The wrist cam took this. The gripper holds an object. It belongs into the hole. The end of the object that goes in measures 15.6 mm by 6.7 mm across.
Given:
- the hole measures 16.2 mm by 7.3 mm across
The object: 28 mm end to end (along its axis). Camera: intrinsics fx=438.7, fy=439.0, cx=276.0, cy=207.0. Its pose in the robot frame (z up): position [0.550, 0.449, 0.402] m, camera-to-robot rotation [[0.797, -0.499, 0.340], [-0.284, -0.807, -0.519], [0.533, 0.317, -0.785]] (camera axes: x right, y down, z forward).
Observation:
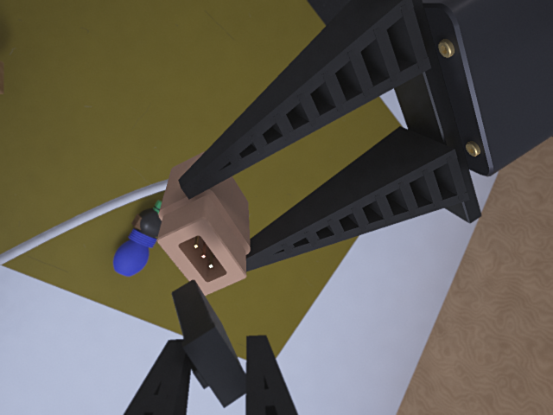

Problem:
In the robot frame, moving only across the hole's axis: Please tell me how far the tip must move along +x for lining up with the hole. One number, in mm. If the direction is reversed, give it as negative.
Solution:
+1
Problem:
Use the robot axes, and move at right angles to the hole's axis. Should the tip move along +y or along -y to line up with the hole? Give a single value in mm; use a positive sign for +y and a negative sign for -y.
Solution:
+2
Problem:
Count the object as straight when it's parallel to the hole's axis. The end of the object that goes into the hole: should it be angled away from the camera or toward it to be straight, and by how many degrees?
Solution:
Toward the camera, 20°
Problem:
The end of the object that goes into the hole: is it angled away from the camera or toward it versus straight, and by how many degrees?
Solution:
Away from the camera, 20°
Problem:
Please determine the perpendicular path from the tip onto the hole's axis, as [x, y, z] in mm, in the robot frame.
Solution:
[1.0, 1.8, 0.6]
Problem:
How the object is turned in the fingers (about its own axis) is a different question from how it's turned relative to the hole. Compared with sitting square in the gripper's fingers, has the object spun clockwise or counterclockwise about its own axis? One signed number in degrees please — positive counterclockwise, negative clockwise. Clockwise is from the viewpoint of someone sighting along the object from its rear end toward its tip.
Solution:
+25
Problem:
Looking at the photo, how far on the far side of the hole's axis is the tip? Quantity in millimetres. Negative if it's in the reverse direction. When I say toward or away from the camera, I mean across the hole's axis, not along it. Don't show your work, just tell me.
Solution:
+2
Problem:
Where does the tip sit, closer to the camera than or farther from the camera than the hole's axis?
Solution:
Farther
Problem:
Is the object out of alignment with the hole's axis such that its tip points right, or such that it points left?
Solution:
Left
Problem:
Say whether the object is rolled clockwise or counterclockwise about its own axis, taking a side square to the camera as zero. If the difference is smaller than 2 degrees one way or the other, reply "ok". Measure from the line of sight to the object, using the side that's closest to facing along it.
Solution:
Counterclockwise
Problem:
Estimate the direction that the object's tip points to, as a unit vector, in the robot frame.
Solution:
[0.16, -0.21, -0.96]
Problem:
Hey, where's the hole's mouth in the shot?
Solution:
(203,259)
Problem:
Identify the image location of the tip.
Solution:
(197,308)
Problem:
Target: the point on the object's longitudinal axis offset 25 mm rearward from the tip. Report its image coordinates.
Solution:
(217,361)
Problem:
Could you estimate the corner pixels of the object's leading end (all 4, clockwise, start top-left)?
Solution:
(170,292), (193,278), (222,324), (200,338)
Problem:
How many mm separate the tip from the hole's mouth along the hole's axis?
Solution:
18 mm
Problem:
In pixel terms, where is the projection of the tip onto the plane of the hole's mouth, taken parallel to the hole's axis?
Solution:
(201,265)
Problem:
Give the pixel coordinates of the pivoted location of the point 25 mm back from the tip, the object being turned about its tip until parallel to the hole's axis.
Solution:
(188,394)
